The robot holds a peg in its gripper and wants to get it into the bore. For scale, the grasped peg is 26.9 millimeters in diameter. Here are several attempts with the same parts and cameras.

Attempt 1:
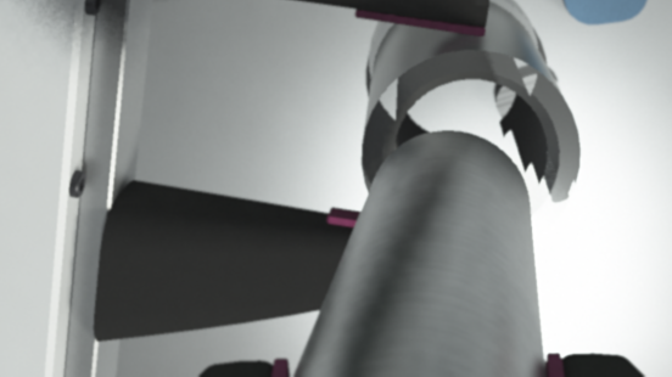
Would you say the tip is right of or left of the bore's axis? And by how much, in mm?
5 mm left
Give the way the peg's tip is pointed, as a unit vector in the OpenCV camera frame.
[0.04, -0.16, 0.99]
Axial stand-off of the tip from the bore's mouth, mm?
12 mm

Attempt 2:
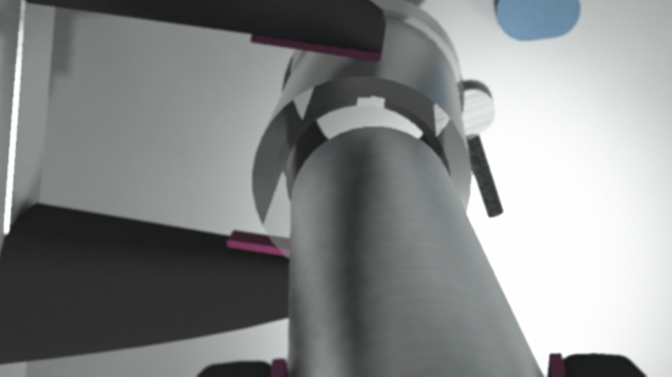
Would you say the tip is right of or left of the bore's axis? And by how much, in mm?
2 mm right
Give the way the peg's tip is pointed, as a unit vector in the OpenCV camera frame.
[-0.14, -0.17, 0.98]
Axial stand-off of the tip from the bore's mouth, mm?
12 mm

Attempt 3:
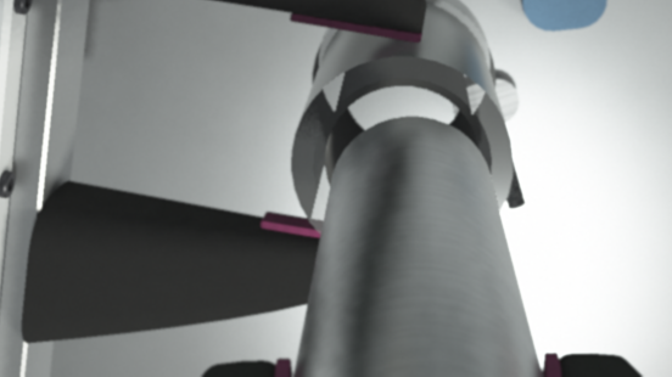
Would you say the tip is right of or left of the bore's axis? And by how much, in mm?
2 mm right
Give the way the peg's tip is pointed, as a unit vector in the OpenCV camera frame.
[-0.04, -0.20, 0.98]
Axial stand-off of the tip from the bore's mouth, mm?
10 mm

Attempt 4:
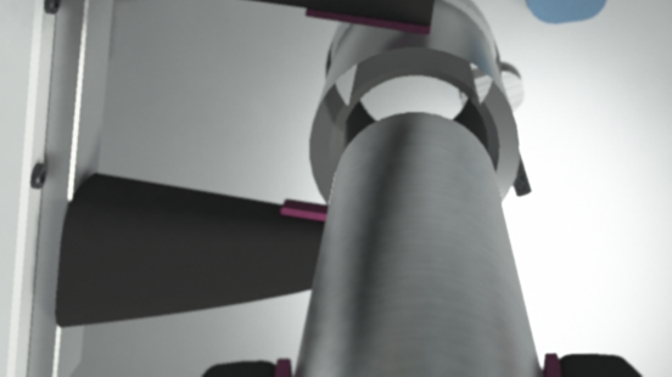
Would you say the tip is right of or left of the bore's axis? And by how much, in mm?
0 mm
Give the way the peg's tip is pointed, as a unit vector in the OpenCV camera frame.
[-0.04, -0.21, 0.98]
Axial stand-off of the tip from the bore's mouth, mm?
20 mm

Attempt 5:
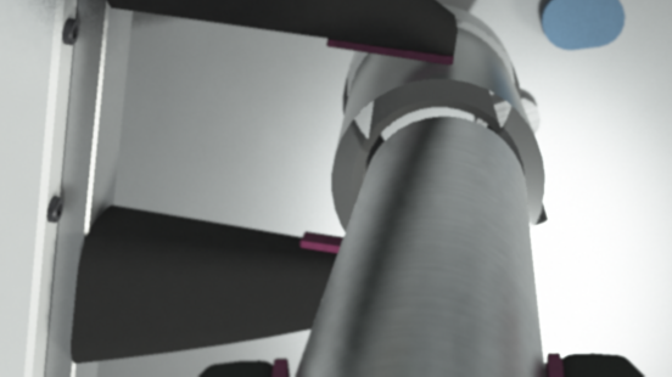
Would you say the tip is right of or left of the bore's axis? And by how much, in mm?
1 mm right
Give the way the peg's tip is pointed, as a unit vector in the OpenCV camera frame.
[0.03, -0.20, 0.98]
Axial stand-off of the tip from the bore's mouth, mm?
16 mm

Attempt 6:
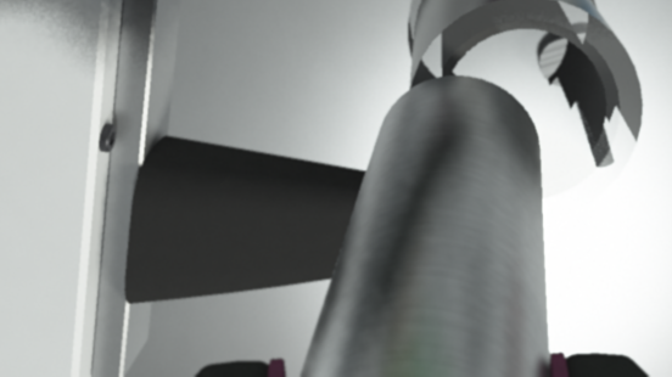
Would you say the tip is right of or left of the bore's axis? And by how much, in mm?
12 mm left
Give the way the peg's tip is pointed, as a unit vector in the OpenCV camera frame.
[0.06, -0.31, 0.95]
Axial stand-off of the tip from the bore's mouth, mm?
1 mm
